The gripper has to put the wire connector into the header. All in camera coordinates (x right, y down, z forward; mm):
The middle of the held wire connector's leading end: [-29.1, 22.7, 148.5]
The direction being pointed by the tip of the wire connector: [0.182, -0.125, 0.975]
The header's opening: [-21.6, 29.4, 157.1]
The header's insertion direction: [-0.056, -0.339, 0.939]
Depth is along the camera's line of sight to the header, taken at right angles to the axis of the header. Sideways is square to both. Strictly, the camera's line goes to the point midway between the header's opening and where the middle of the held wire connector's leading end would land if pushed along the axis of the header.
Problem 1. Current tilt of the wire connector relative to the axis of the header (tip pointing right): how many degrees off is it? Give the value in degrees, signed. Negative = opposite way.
16
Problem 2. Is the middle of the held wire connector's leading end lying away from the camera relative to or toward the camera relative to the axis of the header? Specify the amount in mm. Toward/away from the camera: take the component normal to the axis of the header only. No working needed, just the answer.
toward, 7.2 mm
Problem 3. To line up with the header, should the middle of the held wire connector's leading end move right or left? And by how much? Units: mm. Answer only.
right, 9.7 mm
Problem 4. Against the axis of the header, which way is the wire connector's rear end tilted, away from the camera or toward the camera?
toward
